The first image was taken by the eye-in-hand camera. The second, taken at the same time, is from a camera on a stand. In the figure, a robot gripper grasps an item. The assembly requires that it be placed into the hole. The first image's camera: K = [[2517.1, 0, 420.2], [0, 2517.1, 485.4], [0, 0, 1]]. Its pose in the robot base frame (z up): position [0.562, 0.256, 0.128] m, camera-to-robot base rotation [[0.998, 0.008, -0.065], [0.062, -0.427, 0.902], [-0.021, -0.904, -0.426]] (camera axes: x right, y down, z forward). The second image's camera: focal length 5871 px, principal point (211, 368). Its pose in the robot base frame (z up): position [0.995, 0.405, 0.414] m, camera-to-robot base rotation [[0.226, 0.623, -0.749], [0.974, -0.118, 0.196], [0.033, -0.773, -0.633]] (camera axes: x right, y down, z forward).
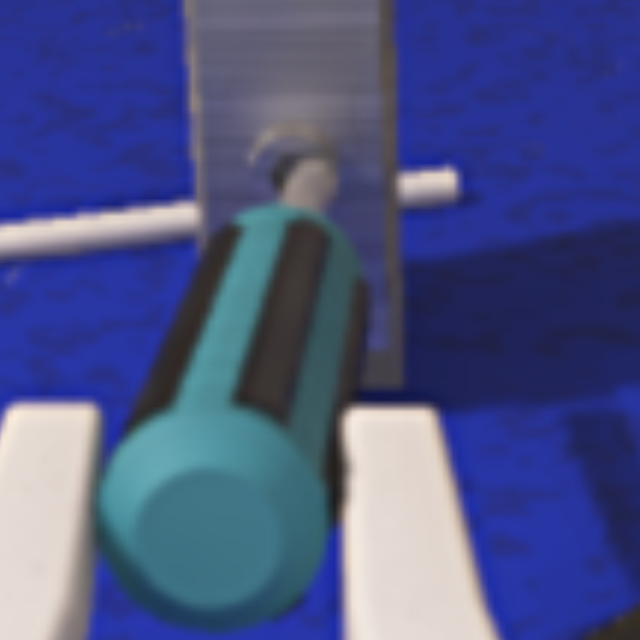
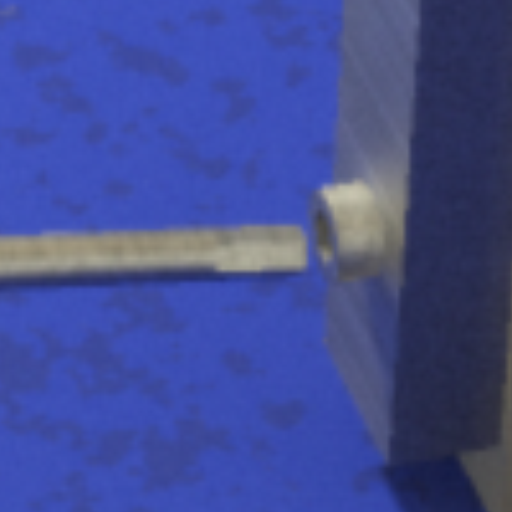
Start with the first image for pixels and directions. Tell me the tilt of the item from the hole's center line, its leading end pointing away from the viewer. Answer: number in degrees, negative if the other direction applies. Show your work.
If it were straight, the item would be seen about 18° from end-on
It's seen about 11° from end-on
Its rear end leans 18 - 11 = 7° toward the viewer, so its leading end points away from the viewer
=> 7
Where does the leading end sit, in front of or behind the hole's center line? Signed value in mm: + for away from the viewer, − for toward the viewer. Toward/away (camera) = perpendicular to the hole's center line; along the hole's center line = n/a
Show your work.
The first image: leading end at (313, 179), hole at (293, 176)
The second image: leading end at (300, 250), hole at (323, 236)
Let g be the gap along the axis, d the offset away from the first image's camera, and s the offset to the right in the first image
s ≈ 2.3 mm
In the first image it looks 0.1 mm out along the axis: 0.31 g + 0.95 d - 0.01 s = 0.1
In the second image it looks 2.6 mm out along the axis: 0.96 g + 0.2 d - 0.19 s = 2.6
Solving: g = 3.4 mm, d = -1.0 mm
=> -1.0
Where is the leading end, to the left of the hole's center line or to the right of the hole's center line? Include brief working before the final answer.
Leading end at (313, 179), hole at (293, 176)
Gap along the axis ≈ 3.4 mm
Pushed straight in, it lands at (313, 170)
Its miss has a component of 19.8 px to the right
Scale that way ≈ 8.49 px/mm
Offset = 19.8 / 8.49 = 2.3 mm
=> Right
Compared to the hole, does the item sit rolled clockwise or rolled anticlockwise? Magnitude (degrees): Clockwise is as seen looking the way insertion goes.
Unclear from this view: somewhere between 12° clockwise and 19° anticlockwise. I'd look again from closer, or from another side.
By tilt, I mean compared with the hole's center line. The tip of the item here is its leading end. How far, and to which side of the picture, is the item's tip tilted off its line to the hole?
2° to the right
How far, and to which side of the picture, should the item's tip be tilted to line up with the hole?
2° to the left
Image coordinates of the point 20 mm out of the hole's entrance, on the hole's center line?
(288, 232)
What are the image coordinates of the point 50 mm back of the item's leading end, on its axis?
(285, 274)
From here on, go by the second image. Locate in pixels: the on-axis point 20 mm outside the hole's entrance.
(141, 267)
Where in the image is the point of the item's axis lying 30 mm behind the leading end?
(25, 262)
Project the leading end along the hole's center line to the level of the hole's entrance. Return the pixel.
(331, 245)
